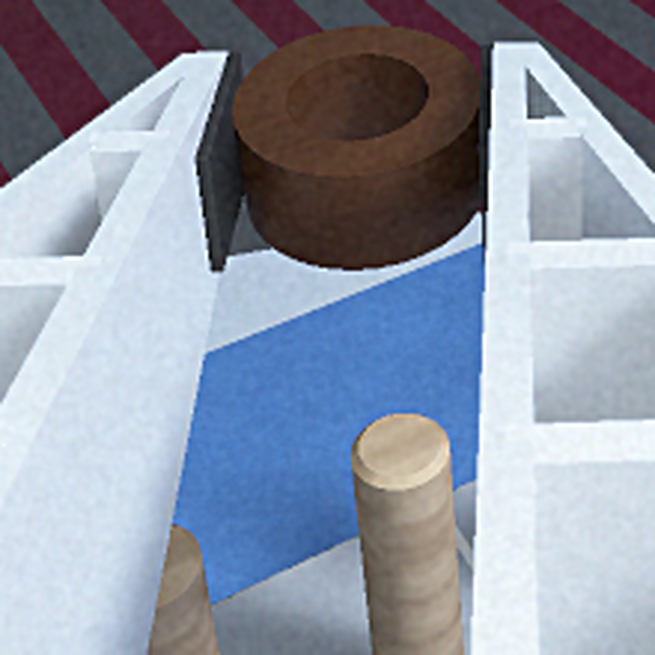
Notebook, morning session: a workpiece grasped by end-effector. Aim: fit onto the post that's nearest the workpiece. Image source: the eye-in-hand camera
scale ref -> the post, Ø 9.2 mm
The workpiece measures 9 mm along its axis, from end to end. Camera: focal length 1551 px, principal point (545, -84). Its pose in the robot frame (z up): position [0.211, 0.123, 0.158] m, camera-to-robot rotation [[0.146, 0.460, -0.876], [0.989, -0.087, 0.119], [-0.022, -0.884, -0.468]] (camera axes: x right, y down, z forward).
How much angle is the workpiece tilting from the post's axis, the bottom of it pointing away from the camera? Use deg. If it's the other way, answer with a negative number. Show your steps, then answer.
Bottom at (367, 189)
10 mm back along its center line: (356, 88)
If it were straight, that would be at (357, 85)
The difference has a component of 3.4 px closer to the camera
At about 7.25 px/mm, that's 3.4 / 7.25 = 0.5 mm
Its rear end leans asin(0.5 / 10) = 3° that way, so its bottom points farther from the camera
Final answer: +3
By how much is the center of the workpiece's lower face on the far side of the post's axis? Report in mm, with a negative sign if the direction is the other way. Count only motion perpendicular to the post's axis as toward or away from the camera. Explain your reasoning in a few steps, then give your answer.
Bottom at (367, 189), post at (399, 444)
Gap along the axis ≈ 33.2 mm
Pushed straight on, it lands at (395, 484)
Its miss has a component of 39.3 px closer to the camera
Scale that way ≈ 8.45 px/mm
Offset = 39.3 / 8.45 = 4.7 mm
Final answer: -4.7
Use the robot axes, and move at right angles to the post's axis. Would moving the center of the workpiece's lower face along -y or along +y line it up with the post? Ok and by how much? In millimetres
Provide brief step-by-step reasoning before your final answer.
Move right ≈ 0.8 mm, along [-0.01, 1.00, 0.00]
Move farther from the camera ≈ 4.7 mm, along [-1.00, -0.01, 0.00]
y: 0.8 × 1.0 + 4.7 × -0.01 = 0.8 mm
Final answer: 0.8 mm +y
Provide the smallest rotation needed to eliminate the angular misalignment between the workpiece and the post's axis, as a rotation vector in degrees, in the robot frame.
[0, -3, 0]
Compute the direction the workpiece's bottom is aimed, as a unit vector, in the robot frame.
[-0.05, 0.01, -1.00]
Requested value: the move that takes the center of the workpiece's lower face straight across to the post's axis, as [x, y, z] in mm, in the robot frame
[-4.7, 0.7, 0.0]
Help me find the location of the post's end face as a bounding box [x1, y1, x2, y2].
[358, 413, 440, 476]
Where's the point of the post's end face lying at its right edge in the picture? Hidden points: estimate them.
(440, 438)
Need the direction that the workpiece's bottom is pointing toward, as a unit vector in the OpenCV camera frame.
[0.02, 0.86, 0.51]
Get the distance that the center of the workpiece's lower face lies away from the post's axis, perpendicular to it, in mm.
4.7
